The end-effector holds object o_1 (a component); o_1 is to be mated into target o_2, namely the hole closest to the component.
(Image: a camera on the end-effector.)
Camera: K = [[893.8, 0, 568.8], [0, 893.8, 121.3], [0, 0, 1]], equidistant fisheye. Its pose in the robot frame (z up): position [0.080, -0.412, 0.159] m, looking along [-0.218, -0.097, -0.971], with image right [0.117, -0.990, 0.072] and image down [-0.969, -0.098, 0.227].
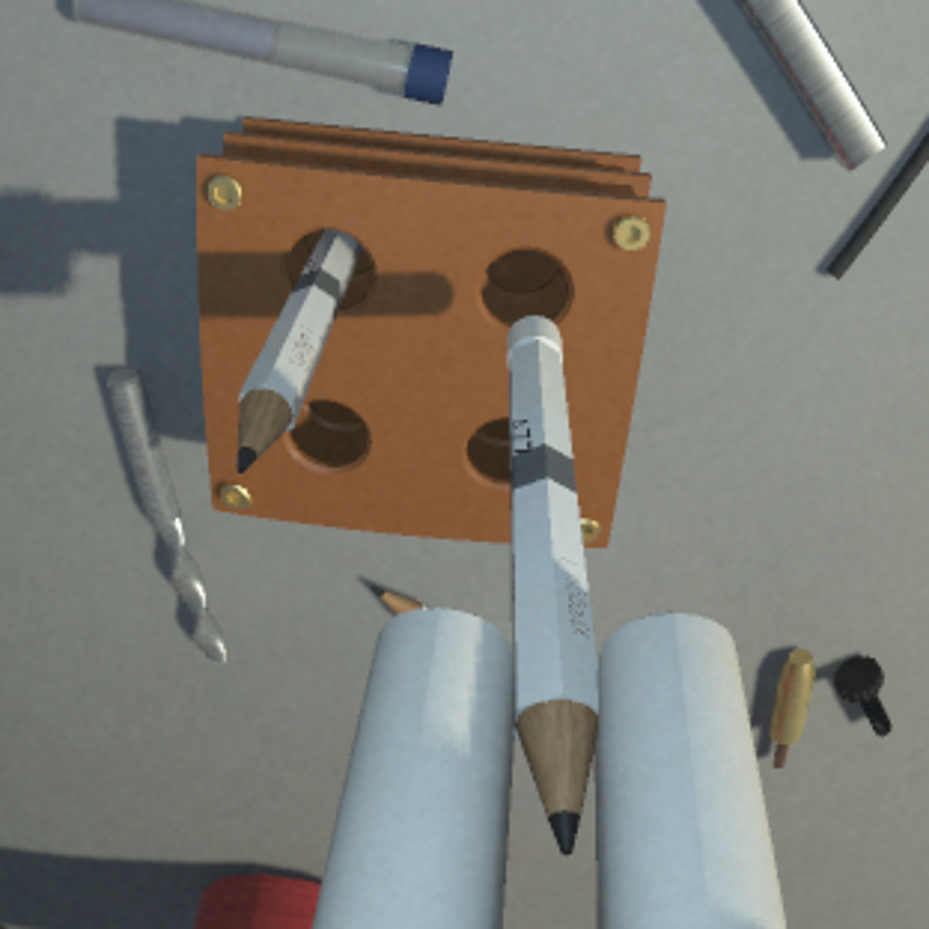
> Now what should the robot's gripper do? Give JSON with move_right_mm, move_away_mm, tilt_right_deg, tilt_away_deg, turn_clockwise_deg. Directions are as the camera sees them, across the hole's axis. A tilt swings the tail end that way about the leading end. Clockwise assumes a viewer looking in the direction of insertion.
{"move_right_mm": -1.0, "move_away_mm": 0.4, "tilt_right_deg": 1, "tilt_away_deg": 0, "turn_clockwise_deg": 0}
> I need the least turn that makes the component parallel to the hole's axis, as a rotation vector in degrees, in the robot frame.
[1, 0, 0]
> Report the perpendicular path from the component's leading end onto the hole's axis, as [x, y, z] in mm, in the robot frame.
[-0.5, 0.9, 0.0]
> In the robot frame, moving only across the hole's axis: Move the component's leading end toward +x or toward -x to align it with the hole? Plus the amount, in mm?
-x, 0.5 mm
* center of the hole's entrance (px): (524, 292)
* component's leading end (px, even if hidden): (533, 336)
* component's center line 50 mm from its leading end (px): (545, 547)
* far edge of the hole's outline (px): (527, 331)
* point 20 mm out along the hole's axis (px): (528, 345)
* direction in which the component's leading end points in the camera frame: [-0.06, -0.23, 0.97]
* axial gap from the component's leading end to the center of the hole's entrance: 17.7 mm
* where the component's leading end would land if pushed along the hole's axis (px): (530, 290)
